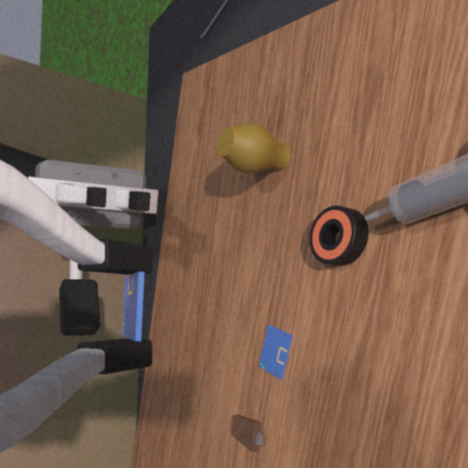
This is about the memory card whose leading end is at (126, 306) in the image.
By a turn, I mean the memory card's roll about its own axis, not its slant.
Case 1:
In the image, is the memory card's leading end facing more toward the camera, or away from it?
away

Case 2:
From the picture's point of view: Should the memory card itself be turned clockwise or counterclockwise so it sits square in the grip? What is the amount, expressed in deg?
3° counterclockwise

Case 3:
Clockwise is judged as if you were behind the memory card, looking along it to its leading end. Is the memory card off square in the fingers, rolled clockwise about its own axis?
yes
